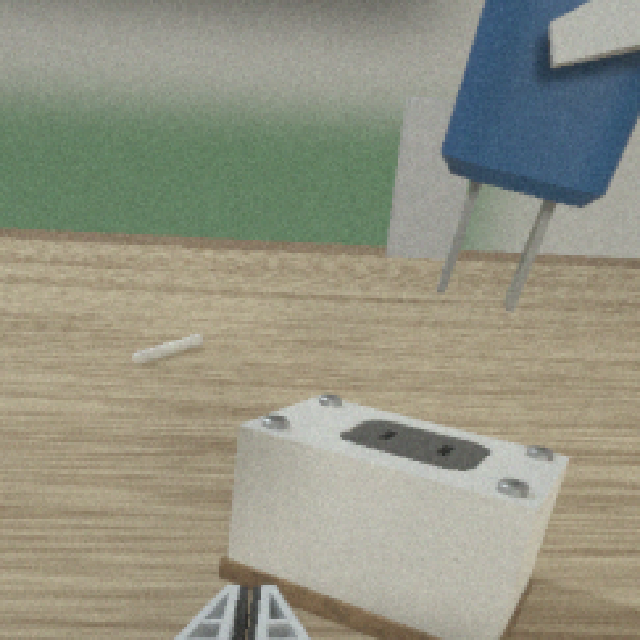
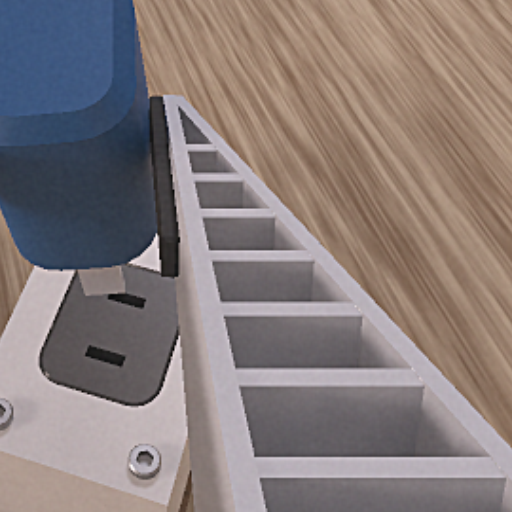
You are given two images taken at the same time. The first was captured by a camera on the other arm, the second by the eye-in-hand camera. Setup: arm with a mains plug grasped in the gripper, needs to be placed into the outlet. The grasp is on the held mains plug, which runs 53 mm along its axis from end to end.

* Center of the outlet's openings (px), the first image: (416, 442)
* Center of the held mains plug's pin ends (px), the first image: (474, 299)
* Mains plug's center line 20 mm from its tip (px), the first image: (518, 176)
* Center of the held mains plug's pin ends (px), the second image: (105, 255)
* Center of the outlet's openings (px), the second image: (116, 326)
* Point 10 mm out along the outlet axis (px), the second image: (116, 296)
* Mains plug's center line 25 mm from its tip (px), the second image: (81, 168)
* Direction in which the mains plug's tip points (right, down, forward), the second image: [0.13, 0.63, 0.76]
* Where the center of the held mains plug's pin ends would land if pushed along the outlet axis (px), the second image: (106, 349)
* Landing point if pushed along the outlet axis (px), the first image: (439, 449)

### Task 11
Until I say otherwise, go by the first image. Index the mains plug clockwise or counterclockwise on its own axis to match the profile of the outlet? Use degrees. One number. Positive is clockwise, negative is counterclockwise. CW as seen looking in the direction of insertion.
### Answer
18

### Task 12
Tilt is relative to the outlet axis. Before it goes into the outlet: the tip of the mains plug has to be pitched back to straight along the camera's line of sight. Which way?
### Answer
Toward the lens

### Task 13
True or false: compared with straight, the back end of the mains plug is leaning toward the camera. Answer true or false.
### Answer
true

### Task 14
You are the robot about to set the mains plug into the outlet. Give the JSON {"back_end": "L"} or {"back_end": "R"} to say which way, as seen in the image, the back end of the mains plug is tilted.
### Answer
{"back_end": "R"}

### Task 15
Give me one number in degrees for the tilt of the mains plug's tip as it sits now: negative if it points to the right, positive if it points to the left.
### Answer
+7°

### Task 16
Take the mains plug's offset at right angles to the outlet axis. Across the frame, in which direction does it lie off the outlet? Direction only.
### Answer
right

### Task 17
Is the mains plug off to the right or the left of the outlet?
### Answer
It's off to the right.

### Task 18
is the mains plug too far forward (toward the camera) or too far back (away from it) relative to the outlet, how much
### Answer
too far forward, 1 mm

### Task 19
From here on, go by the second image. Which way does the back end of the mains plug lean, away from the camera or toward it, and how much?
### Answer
Toward the camera, 7 degrees.

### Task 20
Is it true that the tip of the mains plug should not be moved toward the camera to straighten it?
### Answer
No
